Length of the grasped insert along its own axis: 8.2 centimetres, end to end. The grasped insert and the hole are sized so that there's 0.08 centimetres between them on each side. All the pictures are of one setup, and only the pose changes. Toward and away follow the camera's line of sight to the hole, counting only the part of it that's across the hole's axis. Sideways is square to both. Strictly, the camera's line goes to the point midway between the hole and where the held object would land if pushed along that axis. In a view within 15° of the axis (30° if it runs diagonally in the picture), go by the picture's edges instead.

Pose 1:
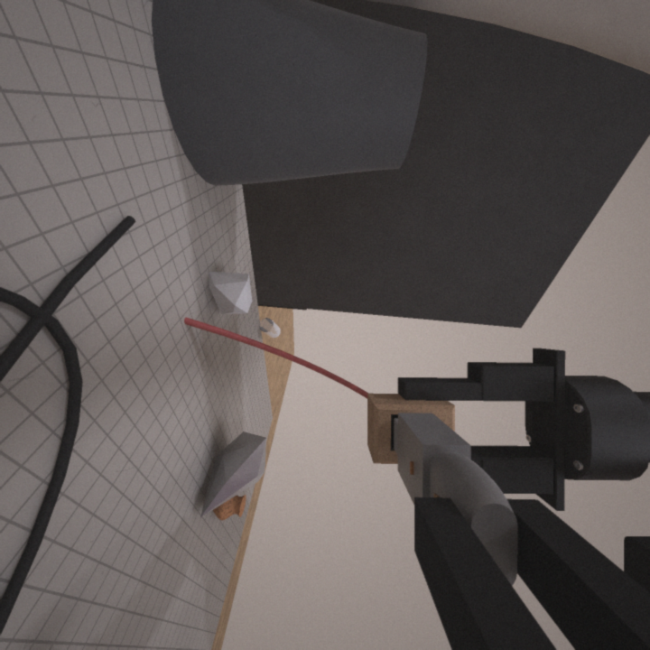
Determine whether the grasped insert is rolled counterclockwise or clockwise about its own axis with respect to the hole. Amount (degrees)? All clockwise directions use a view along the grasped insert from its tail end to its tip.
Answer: 0°
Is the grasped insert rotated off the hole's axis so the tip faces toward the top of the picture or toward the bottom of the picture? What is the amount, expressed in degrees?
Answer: 0°
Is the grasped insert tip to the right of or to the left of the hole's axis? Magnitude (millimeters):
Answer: 0.1 mm left
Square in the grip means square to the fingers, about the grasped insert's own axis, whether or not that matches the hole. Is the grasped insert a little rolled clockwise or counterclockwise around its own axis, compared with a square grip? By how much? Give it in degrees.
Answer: 0°
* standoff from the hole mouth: 0.2 mm

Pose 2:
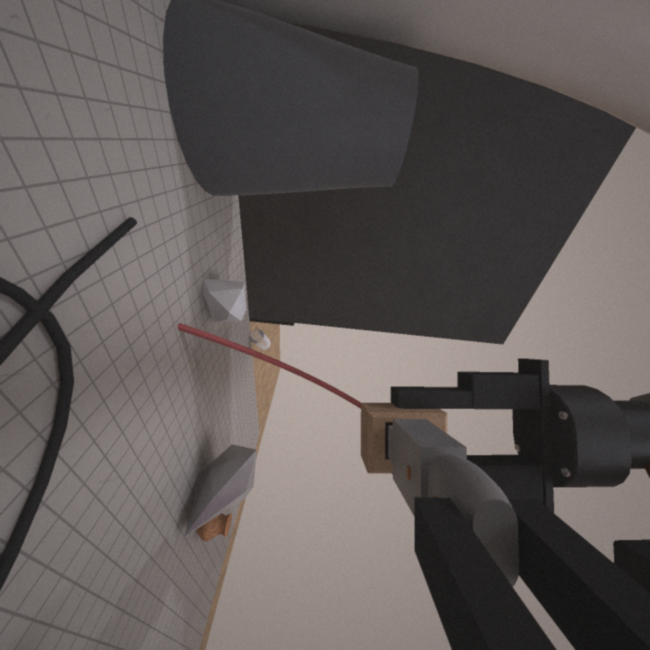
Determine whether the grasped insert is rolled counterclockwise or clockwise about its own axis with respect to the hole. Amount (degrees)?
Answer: 0°
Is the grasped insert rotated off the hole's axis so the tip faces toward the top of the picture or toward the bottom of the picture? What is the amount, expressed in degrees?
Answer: 0°
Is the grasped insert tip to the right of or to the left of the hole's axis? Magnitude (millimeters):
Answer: 0.2 mm left
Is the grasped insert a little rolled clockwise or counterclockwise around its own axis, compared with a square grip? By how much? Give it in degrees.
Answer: 1° clockwise
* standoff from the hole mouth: 0.5 mm

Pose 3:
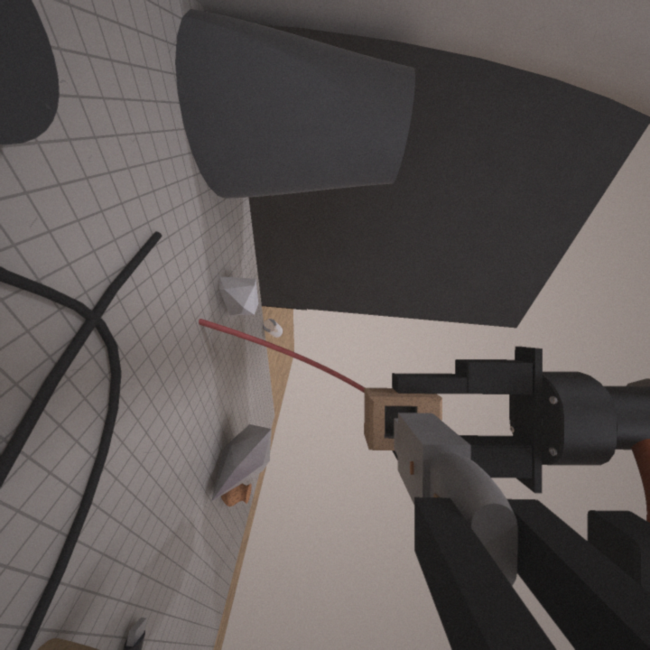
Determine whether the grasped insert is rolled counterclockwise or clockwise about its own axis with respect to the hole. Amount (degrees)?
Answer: 0°
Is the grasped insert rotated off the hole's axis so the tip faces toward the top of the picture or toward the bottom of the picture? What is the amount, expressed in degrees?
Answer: 0°
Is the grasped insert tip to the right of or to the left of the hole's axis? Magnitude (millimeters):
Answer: 0.0 mm
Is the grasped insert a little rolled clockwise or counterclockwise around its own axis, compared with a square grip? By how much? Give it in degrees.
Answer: 0°
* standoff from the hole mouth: 18.0 mm

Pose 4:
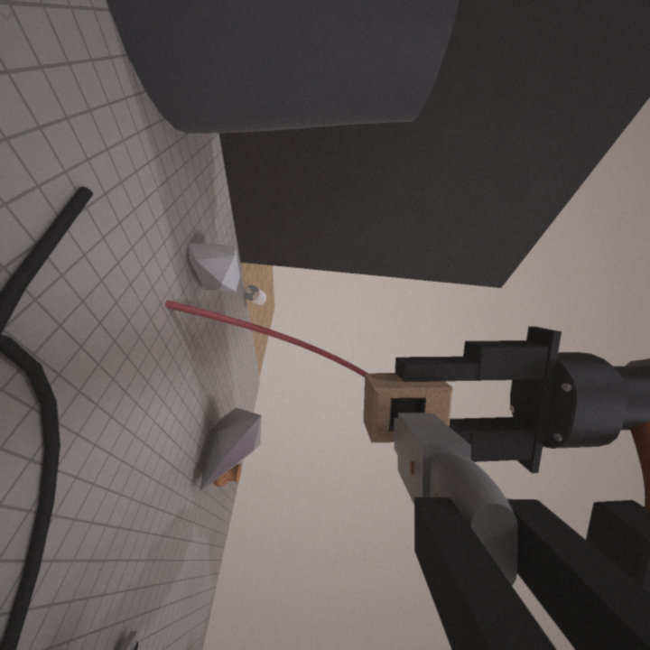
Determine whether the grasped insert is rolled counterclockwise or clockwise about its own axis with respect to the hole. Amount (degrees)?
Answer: 0°
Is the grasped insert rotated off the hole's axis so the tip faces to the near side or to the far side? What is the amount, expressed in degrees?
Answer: 11° to the far side
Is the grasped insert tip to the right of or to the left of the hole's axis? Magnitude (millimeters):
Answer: 5.5 mm left
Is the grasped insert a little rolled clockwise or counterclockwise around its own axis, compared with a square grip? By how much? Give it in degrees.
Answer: 0°
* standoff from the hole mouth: 4.2 mm

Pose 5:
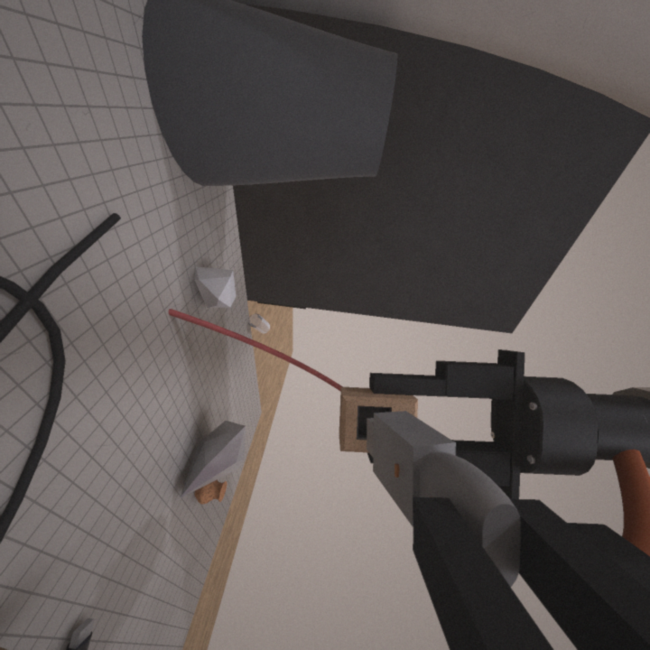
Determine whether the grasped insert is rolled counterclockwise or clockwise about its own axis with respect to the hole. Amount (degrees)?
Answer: 2° counterclockwise
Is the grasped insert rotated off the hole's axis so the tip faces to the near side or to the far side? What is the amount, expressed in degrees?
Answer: 7° to the near side
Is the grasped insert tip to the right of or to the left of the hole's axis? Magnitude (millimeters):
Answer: 1.5 mm right
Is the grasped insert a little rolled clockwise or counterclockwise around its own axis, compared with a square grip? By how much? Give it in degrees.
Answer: 0°
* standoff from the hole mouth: 13.1 mm

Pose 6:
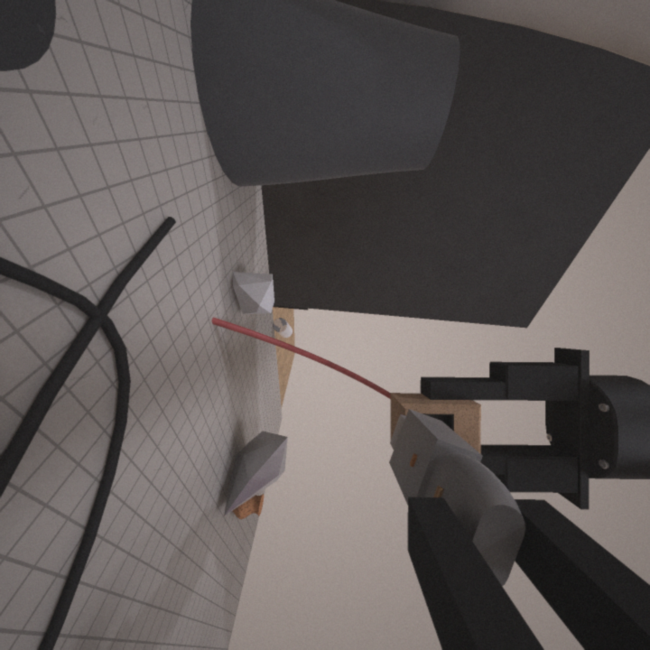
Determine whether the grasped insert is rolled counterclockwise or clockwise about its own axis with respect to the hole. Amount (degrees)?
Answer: 20° clockwise
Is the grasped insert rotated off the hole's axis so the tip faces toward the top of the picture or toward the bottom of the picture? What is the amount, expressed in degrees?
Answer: 0°
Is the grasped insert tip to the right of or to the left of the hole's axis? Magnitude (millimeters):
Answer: 16.4 mm left
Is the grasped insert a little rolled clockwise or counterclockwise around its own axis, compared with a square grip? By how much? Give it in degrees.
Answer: 20° clockwise
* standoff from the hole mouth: 1.6 mm

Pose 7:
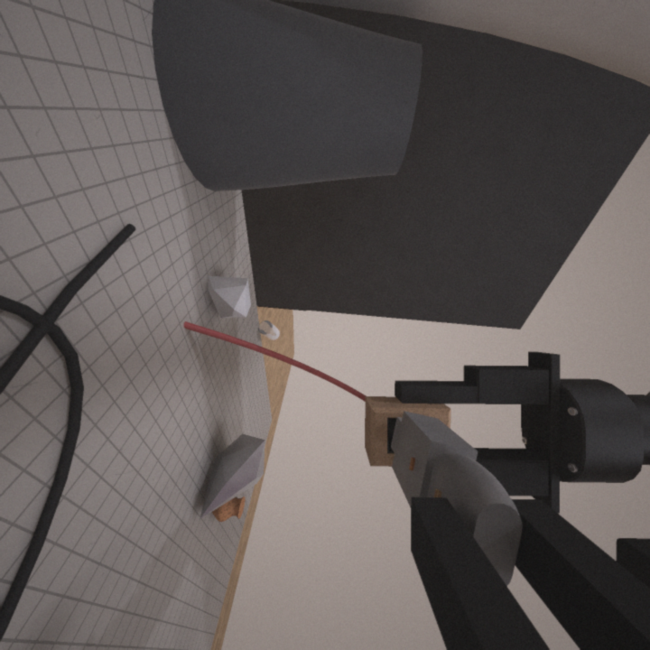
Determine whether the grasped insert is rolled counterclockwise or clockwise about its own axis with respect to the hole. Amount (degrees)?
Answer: 12° clockwise
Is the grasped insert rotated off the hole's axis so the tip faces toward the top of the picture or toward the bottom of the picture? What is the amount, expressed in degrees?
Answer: 0°
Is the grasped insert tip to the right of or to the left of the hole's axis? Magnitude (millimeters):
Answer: 1.2 mm right
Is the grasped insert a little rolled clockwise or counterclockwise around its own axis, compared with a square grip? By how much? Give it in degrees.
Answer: 12° clockwise
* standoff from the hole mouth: 2.2 mm

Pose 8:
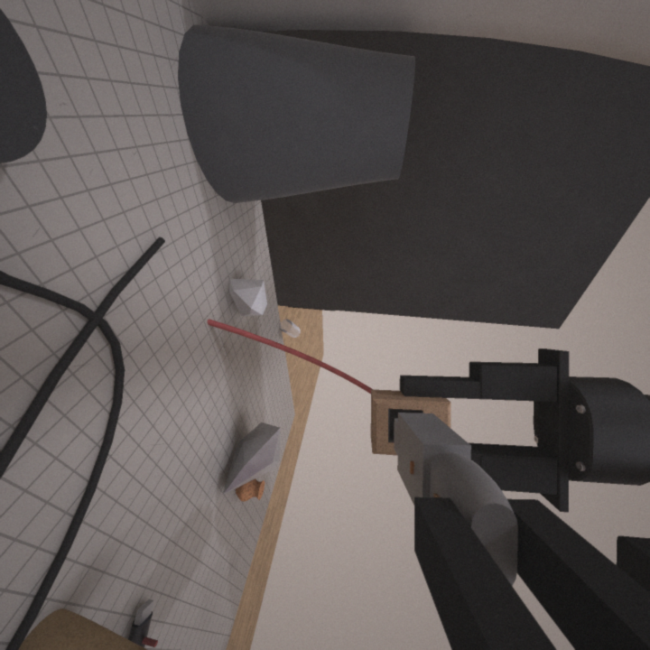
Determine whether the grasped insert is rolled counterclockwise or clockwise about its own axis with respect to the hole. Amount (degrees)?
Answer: 1° clockwise
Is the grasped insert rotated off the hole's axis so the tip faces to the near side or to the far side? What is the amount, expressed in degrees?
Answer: 3° to the near side
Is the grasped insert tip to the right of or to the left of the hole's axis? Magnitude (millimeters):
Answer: 0.1 mm right
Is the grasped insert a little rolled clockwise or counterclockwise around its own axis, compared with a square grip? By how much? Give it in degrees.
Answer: 1° clockwise
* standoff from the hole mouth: 10.9 mm
